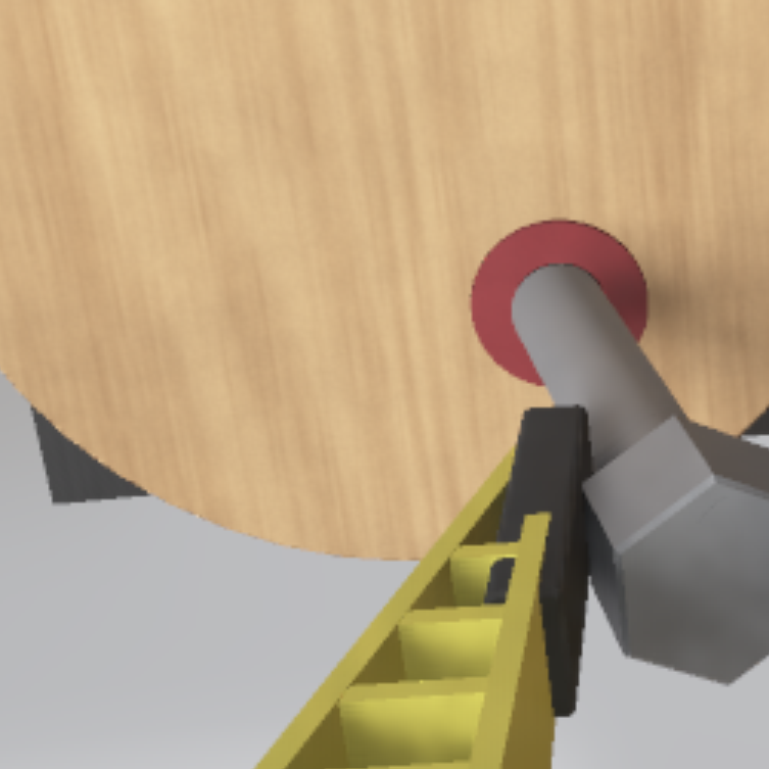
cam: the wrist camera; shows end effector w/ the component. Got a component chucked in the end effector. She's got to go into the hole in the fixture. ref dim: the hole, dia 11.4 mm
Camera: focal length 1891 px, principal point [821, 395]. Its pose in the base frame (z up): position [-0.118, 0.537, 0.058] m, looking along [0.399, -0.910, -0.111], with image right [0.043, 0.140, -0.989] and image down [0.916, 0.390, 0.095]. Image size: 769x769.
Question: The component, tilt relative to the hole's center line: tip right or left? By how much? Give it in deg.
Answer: left, 11°
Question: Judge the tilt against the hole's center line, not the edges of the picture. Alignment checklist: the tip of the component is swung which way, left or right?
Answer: left
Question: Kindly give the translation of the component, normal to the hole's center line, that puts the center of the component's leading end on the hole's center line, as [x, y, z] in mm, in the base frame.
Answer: [3.3, 0.0, -0.1]
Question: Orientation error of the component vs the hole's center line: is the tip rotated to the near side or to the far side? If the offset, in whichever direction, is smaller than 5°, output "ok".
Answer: ok
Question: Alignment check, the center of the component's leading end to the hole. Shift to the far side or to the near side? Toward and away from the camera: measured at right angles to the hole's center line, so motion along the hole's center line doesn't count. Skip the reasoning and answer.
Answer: far side
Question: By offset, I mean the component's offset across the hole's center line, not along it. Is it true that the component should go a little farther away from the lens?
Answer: Yes
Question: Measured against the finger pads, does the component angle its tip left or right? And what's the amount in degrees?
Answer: left, 15°
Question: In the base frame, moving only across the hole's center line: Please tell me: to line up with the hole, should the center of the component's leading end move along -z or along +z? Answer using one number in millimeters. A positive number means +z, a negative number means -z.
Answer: 0
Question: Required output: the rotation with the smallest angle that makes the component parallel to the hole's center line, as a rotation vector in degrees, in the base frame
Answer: [11, 0, 0]
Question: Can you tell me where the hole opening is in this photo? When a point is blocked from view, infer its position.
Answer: [560, 306]
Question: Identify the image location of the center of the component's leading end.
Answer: [558, 308]
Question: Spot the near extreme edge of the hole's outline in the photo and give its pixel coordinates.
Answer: [558, 262]
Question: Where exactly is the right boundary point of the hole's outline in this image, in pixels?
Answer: [606, 305]
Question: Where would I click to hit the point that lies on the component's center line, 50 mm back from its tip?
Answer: [662, 483]
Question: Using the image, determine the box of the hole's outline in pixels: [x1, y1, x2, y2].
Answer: [513, 262, 606, 349]
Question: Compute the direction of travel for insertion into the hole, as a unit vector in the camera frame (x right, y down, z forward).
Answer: [-0.14, -0.39, 0.91]
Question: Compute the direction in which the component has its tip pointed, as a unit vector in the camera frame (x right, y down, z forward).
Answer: [-0.32, -0.37, 0.87]
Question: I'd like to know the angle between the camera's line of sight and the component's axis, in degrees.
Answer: 22°
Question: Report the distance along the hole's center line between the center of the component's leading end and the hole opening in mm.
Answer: 10 mm
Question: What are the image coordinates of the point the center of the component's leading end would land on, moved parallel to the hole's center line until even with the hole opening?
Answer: [557, 281]
